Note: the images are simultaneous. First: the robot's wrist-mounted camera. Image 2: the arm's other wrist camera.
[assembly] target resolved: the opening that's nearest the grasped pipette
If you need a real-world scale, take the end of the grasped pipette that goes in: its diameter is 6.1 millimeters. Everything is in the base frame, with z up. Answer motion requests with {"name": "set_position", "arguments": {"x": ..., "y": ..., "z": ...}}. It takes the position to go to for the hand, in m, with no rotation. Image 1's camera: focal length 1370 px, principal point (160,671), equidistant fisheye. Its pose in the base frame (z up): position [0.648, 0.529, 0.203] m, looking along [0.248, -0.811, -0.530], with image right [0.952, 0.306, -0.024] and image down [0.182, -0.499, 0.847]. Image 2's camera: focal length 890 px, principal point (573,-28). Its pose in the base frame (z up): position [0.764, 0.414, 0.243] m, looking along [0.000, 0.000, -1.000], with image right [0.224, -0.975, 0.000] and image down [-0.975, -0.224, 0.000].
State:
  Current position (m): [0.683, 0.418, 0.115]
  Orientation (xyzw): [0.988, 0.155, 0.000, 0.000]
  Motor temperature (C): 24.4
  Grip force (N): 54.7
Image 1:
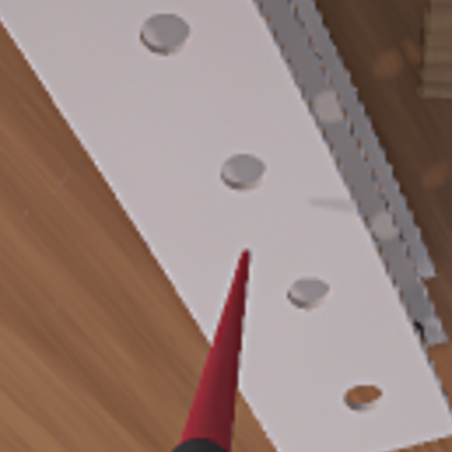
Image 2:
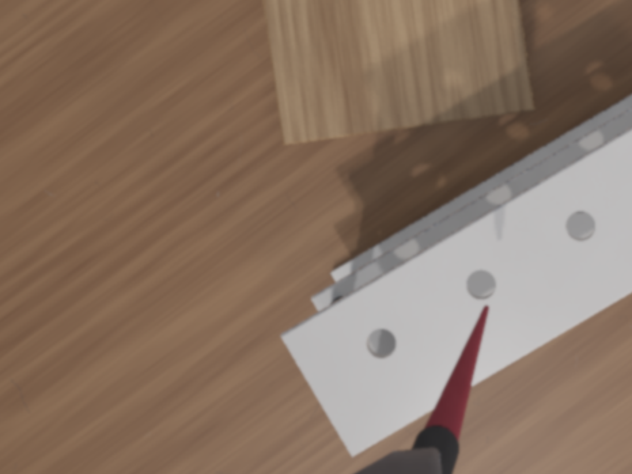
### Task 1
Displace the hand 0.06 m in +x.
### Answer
{"name": "set_position", "arguments": {"x": 0.743, "y": 0.418, "z": 0.115}}
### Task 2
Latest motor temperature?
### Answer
24.4 C
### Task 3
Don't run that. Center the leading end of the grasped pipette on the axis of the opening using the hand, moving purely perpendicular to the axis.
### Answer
{"name": "set_position", "arguments": {"x": 0.682, "y": 0.420, "z": 0.115}}
